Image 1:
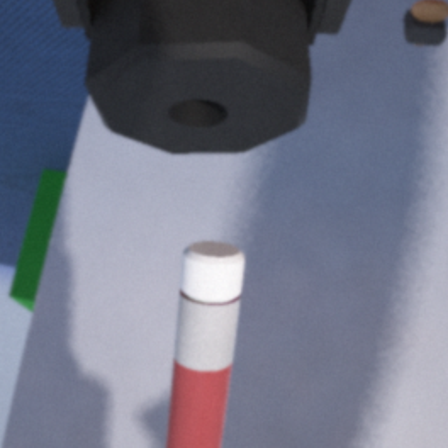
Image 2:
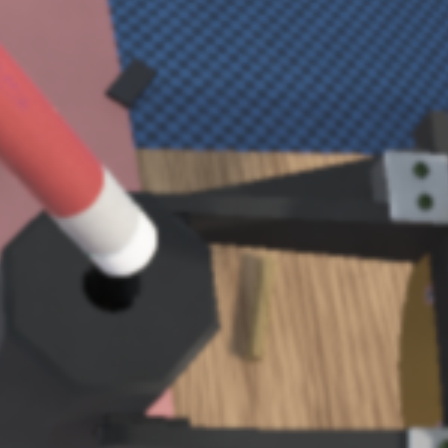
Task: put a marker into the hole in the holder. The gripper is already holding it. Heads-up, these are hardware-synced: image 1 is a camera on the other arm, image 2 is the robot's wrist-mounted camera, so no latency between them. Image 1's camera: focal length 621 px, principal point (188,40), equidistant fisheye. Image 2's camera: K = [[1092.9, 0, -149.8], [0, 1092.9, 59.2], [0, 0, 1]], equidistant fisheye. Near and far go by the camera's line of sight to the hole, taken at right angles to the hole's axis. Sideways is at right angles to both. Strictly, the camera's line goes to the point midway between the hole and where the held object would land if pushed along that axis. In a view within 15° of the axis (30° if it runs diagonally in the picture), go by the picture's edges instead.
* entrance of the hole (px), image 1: (198,113)
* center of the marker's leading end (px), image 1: (214,249)
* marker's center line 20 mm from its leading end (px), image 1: (204,346)
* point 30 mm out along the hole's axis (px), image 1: (193,265)
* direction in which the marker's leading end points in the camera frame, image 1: [0.08, -1.00, 0.01]
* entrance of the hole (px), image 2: (111,284)
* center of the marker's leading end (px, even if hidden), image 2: (126,247)
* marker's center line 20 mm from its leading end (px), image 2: (78,192)
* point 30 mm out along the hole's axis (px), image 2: (146,219)
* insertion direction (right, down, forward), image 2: [0.02, 0.54, 0.84]
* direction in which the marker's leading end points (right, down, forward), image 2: [0.56, 0.55, 0.62]
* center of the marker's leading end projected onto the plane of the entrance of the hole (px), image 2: (98,300)
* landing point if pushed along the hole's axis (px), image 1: (216,120)

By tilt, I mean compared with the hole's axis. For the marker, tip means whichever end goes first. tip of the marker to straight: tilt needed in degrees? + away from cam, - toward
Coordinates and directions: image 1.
+34.0°

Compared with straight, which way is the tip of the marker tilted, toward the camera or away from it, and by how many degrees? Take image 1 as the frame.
Toward the camera, 34.0°

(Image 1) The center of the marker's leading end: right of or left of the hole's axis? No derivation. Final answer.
right

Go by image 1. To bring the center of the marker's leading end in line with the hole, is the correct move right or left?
left

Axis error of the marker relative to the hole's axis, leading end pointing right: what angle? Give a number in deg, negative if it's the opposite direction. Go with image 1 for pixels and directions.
3.8

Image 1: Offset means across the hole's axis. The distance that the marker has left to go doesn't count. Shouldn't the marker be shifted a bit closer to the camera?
Yes

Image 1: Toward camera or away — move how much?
2.6 mm toward the camera.
